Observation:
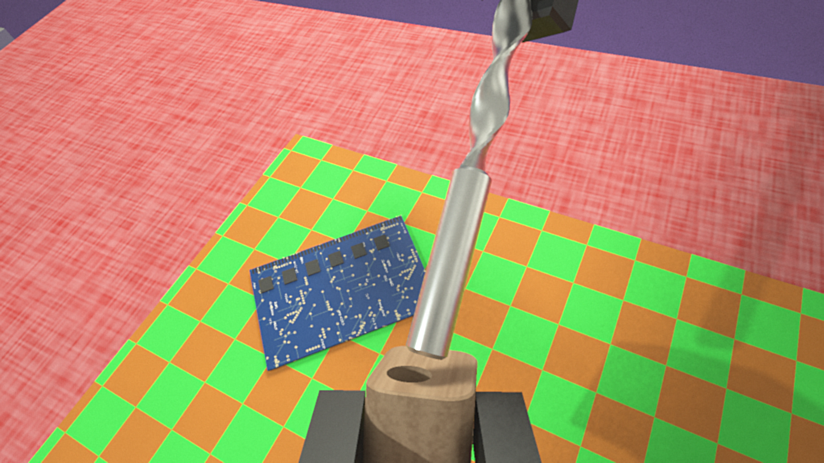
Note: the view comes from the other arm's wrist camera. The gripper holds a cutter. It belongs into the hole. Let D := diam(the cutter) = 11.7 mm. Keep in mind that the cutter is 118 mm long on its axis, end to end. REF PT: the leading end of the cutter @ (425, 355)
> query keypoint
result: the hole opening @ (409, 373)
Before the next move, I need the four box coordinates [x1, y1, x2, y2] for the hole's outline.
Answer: [386, 365, 432, 382]
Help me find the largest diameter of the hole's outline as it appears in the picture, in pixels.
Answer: 46
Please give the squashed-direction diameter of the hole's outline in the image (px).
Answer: 17
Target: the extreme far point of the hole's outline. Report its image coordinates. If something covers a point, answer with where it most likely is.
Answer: (410, 365)
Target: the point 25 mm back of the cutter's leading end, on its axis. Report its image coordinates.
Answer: (448, 266)
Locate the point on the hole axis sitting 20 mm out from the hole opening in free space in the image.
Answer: (413, 302)
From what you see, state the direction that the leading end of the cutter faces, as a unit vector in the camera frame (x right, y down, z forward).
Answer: [-0.26, 0.95, -0.17]
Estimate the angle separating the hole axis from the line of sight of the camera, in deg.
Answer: 69
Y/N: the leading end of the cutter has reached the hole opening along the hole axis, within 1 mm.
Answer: no
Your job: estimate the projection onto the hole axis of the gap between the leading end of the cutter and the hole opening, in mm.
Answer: 6
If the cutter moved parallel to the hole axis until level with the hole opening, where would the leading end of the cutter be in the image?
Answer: (424, 377)
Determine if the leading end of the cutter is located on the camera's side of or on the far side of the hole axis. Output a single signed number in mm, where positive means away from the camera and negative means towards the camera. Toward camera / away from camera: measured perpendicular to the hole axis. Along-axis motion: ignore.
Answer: -2
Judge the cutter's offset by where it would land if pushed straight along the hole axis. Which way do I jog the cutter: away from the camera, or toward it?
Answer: away
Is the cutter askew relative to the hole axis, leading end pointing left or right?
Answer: left
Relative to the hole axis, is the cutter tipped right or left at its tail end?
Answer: right
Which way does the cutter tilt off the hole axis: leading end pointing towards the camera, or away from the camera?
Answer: towards
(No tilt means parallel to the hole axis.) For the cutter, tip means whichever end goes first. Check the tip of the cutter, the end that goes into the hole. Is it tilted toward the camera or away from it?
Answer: Toward the camera
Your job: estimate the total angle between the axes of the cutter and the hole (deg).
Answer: 18
